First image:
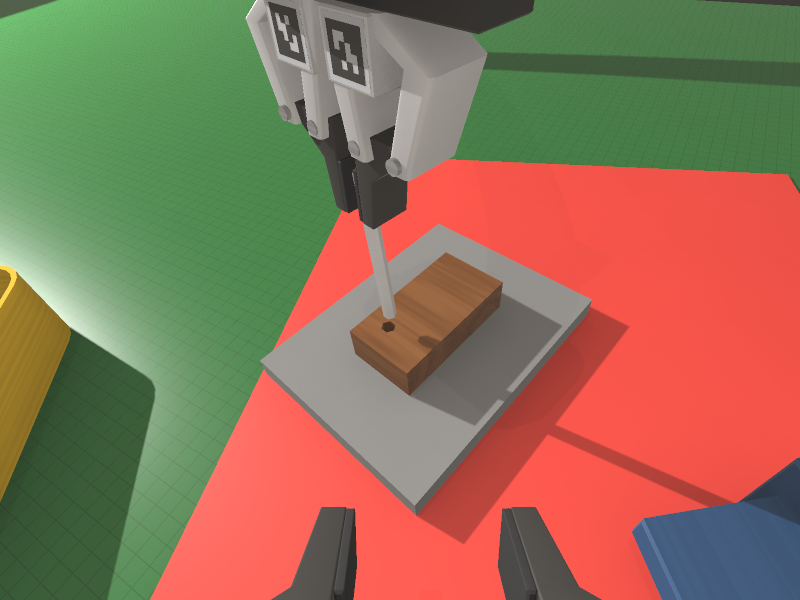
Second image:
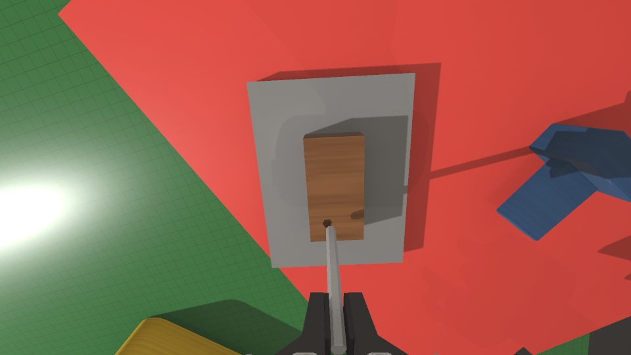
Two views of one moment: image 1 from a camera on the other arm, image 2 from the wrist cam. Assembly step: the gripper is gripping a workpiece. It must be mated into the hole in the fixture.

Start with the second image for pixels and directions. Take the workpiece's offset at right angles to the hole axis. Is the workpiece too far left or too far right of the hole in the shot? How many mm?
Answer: Right, 1.6 mm
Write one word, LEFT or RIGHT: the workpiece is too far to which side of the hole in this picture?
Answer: RIGHT
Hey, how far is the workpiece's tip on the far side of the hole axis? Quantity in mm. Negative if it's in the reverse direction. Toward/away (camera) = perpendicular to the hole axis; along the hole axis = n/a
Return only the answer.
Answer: -0.6
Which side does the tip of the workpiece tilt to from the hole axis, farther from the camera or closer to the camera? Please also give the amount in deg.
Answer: 3 degrees closer
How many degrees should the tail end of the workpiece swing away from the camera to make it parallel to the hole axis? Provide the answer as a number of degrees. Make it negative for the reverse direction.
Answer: -3
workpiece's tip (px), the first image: (390, 314)
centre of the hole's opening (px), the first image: (388, 326)
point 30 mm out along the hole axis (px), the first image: (381, 278)
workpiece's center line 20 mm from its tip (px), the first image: (383, 282)
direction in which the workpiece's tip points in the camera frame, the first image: [0.11, 0.65, 0.75]
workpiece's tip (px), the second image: (330, 229)
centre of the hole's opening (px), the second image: (327, 223)
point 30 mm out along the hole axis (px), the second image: (329, 251)
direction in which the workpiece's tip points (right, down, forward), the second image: [0.00, -0.36, 0.93]
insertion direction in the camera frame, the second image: [0.00, -0.32, 0.95]
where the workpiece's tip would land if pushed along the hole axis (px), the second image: (330, 222)
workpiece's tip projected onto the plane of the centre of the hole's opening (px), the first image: (392, 327)
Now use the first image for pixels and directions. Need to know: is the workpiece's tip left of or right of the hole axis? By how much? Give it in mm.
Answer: 1.5 mm right
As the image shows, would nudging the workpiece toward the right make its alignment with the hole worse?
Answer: Yes
